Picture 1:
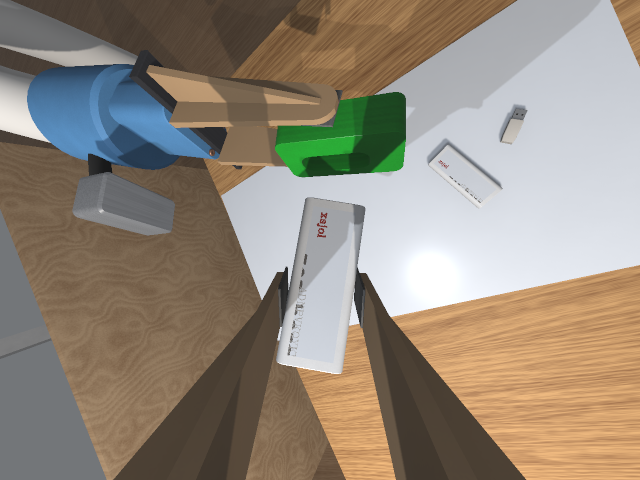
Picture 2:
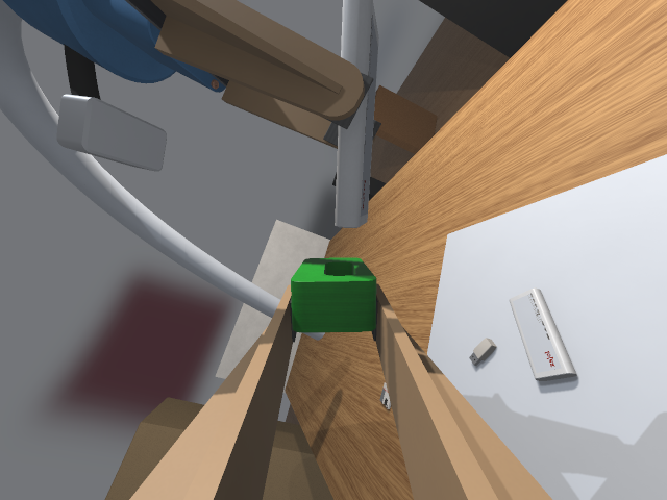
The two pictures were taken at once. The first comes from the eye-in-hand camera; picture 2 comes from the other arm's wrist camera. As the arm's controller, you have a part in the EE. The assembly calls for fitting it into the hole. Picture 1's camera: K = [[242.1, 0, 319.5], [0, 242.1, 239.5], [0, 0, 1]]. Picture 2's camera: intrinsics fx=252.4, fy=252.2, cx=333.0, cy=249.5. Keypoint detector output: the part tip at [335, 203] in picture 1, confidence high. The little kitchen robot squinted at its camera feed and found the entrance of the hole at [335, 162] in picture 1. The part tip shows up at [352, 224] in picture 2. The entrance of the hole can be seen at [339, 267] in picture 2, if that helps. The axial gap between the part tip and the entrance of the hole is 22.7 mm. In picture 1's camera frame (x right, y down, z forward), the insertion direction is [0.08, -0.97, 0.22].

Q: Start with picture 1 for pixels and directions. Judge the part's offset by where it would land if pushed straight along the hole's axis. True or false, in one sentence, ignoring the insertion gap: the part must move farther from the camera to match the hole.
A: False, it must not move farther from the camera.
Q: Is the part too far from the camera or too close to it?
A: Too far from the camera, by 6.6 mm.
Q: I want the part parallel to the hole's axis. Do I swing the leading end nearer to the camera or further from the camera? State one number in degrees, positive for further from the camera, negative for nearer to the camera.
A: 4
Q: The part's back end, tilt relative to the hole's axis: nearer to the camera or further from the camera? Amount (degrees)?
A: 4° further
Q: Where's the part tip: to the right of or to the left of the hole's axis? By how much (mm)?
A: 1.5 mm right
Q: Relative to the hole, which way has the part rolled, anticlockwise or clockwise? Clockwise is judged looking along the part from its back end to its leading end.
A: clockwise
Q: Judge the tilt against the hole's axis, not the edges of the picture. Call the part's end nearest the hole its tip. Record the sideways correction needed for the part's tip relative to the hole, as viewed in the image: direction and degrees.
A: Left, 5°
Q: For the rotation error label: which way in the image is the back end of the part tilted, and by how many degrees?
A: Left, 5°
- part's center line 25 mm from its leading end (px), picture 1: [328, 245]
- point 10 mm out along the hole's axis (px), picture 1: [334, 178]
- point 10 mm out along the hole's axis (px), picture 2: [339, 248]
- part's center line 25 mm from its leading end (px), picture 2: [355, 173]
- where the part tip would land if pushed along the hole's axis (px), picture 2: [352, 267]
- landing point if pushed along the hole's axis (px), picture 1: [337, 168]
